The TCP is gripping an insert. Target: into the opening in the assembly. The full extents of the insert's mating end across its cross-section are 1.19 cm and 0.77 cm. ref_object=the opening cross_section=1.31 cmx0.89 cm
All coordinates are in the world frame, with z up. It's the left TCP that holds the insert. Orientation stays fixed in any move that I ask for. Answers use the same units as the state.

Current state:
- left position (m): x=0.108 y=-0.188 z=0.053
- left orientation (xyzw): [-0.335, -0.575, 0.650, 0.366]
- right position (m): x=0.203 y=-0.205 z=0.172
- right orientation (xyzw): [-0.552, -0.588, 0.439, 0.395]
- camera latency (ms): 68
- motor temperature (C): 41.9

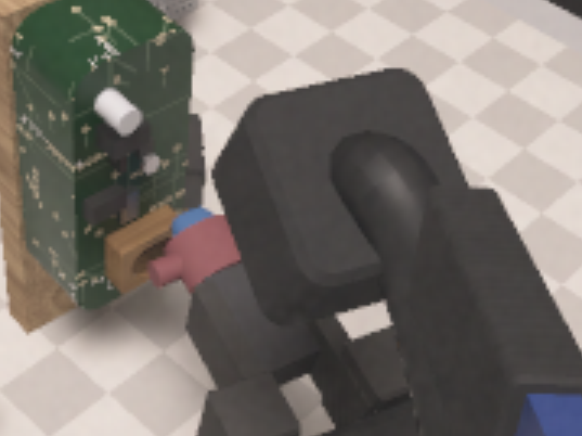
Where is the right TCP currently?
x=0.203 y=-0.205 z=0.172
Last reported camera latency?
68 ms
